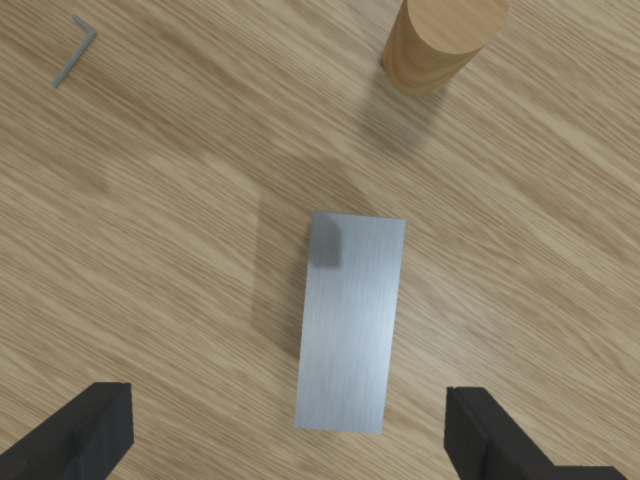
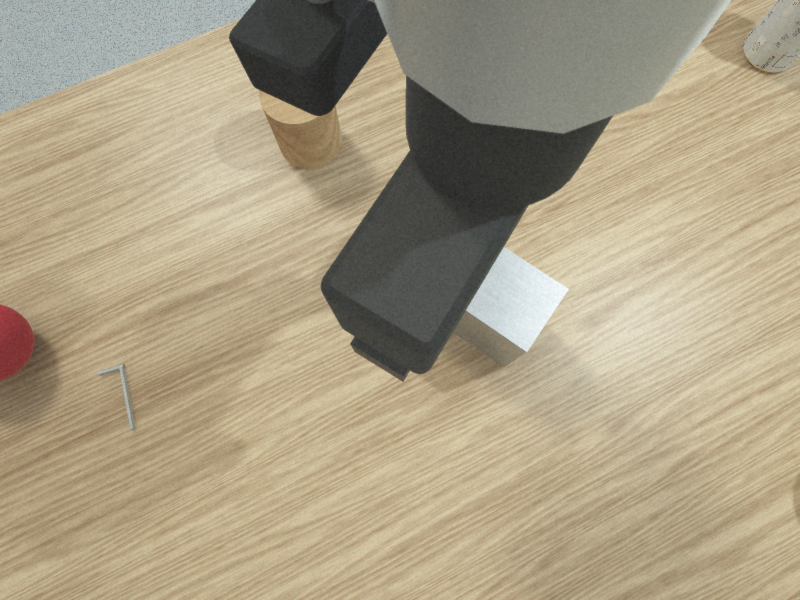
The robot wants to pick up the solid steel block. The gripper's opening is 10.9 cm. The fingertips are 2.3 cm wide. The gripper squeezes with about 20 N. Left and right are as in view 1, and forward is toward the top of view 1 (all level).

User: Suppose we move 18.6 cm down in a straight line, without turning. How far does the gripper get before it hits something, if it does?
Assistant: About 8.8 cm
